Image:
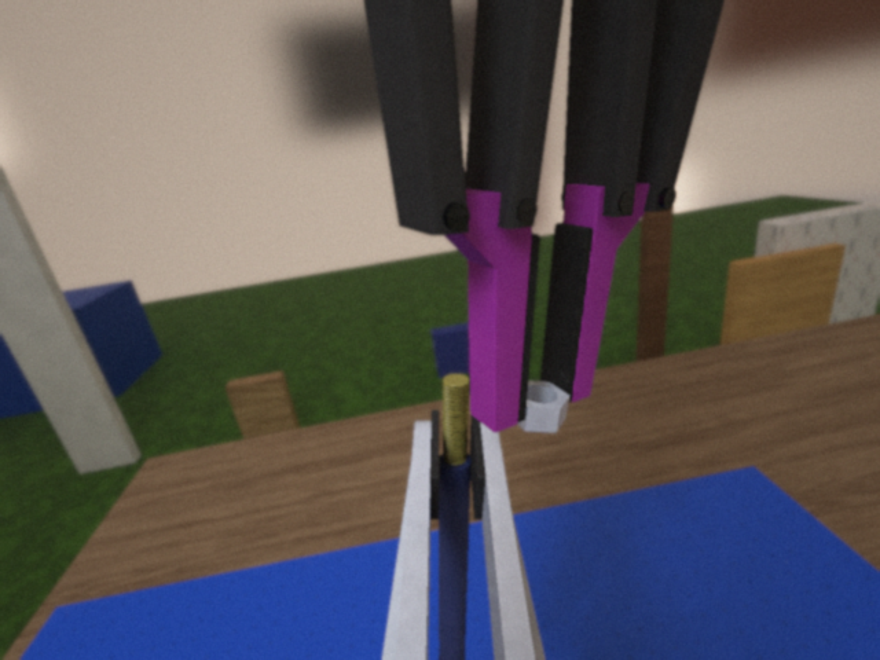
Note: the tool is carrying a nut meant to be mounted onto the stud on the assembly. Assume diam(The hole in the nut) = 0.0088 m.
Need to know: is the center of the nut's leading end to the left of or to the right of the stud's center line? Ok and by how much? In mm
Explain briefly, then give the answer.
Leading end at [535, 417], stud at [456, 379]
Gap along the axis ≈ 0.7 mm
Pushed straight on, it lands at [535, 419]
Its miss has a component of 80.6 px to the right
Scale that way ≈ 3.7 px/mm
Offset = 80.6 / 3.7 = 21.8 mm
Answer: Right, 21.8 mm
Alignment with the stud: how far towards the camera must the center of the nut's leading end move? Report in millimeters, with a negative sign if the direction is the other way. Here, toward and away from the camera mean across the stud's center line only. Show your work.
Leading end at [535, 417], stud at [456, 379]
Gap along the axis ≈ 0.7 mm
Pushed straight on, it lands at [535, 419]
Its miss has a component of 34.7 px nearer to the camera
Scale that way ≈ 1.88 px/mm
Offset = 34.7 / 1.88 = 18.5 mm
Answer: -18.5
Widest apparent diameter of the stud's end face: 26 px
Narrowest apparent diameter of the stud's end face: 12 px
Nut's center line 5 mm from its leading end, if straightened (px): [537, 400]
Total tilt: 3 degrees
